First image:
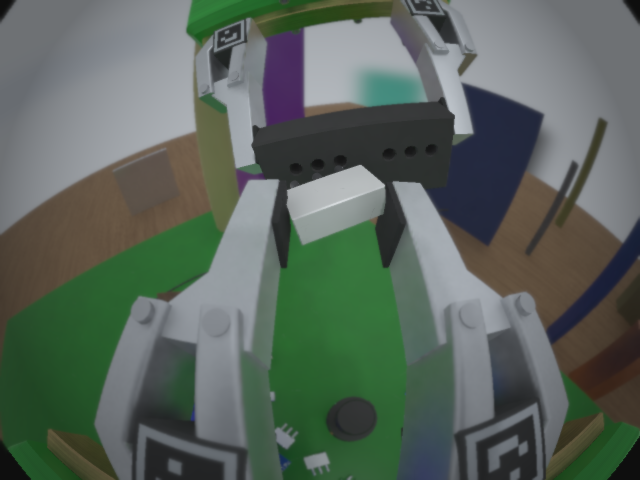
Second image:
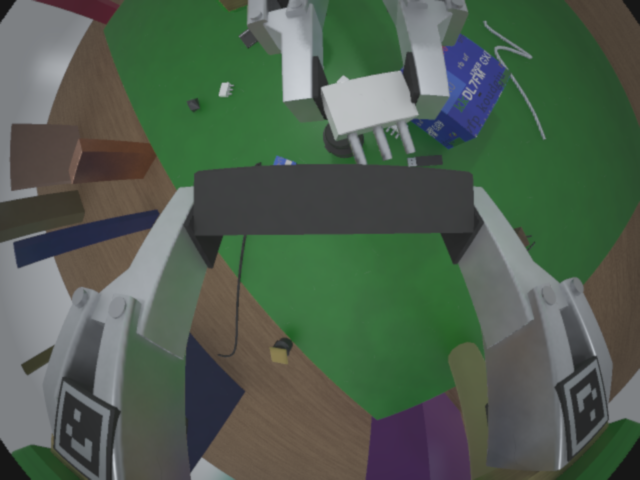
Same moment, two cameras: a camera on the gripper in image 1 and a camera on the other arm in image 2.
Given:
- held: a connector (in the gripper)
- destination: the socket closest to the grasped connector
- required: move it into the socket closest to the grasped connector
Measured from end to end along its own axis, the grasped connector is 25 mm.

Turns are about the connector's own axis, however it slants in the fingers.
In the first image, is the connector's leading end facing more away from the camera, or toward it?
Away
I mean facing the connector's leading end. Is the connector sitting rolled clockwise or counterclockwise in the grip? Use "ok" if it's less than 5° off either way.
Clockwise
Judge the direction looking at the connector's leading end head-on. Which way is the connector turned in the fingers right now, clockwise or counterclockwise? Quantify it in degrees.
Clockwise, 14°
